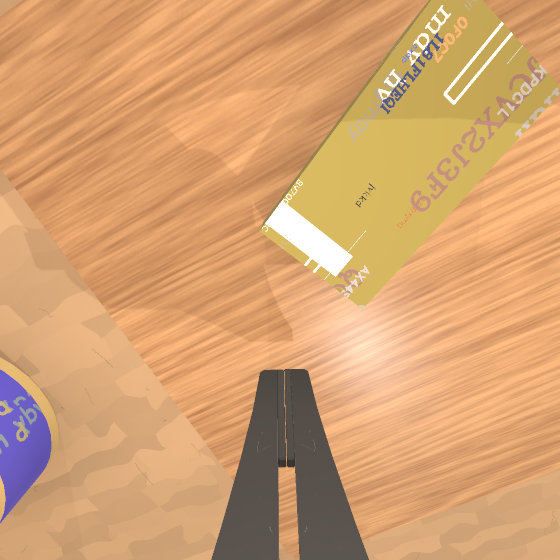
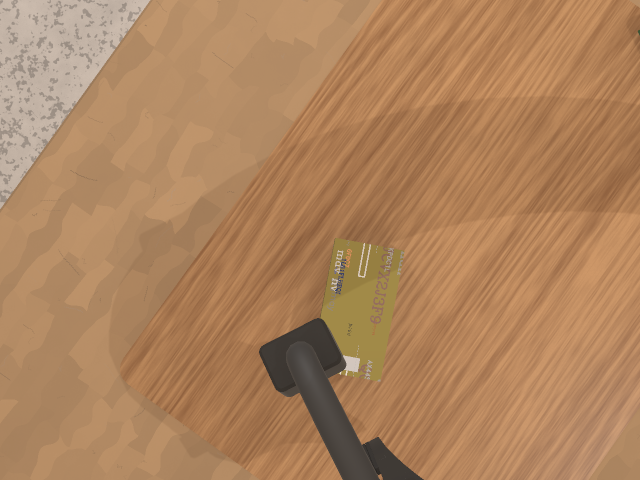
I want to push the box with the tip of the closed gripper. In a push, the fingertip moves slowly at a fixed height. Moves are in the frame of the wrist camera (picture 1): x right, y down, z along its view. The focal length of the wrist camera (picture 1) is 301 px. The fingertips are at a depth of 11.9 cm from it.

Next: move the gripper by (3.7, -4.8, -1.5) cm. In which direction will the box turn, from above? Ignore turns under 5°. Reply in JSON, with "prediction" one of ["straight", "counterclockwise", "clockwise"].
{"prediction": "counterclockwise"}

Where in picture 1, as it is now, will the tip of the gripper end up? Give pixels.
(390, 248)

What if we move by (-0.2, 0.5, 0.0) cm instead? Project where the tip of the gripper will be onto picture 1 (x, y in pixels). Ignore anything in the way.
(277, 385)

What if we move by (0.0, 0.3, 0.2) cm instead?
(284, 378)
